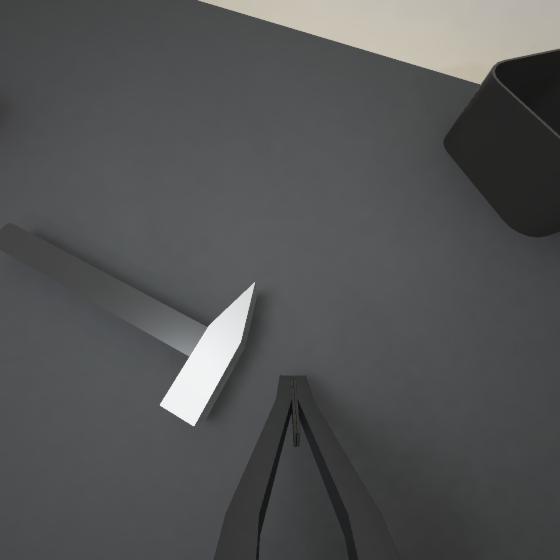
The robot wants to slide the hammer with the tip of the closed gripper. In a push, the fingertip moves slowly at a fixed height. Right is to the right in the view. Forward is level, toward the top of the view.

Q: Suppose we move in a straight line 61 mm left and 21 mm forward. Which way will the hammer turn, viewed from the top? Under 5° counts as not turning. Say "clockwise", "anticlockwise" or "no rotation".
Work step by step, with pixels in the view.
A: The push goes from (292, 381) to (202, 348).
In the view, it goes mostly left.
The center of mass is at (200, 347).
The push's line passes through the center of mass.
Pushing left, through the center of mass, slides it with almost no turn.
Answer: no rotation
